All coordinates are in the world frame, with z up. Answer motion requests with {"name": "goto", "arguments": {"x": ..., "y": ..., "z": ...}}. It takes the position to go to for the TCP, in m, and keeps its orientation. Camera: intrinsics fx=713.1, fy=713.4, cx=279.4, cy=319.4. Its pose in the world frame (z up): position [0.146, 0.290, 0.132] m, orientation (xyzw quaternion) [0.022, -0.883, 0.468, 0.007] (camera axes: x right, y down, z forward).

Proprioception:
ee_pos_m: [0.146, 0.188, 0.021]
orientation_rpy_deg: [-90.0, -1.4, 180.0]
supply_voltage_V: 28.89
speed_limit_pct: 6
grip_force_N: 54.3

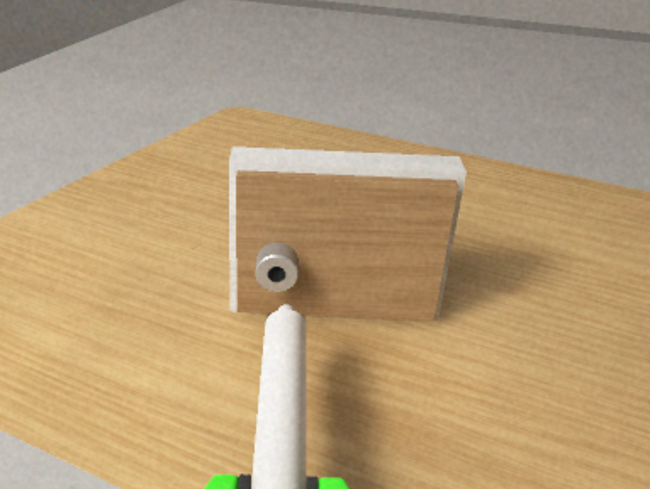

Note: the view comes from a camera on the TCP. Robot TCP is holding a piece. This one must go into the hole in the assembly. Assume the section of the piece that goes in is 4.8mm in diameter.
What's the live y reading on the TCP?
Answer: 0.188
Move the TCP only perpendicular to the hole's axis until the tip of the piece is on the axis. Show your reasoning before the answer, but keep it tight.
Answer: Now at [0.146, 0.188, 0.021]
Move by [0.003, 0.000, 0.000]
x: 0.146 + 0.003 = 0.149
y: 0.188 + 0.000 = 0.188
z: 0.021 + 0.000 = 0.021
=> {"name": "goto", "arguments": {"x": 0.149, "y": 0.188, "z": 0.021}}
